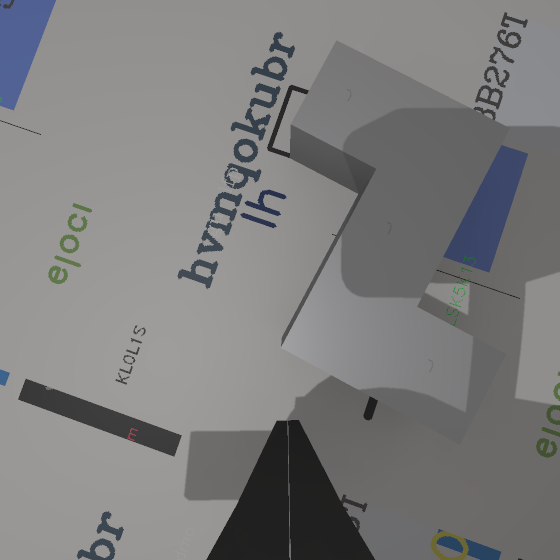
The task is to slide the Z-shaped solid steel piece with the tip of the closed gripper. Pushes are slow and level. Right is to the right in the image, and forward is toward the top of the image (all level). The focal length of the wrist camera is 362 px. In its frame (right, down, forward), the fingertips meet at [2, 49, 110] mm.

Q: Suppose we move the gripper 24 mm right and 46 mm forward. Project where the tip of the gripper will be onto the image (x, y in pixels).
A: [365, 291]

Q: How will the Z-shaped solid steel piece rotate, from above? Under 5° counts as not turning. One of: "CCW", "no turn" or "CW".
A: no turn
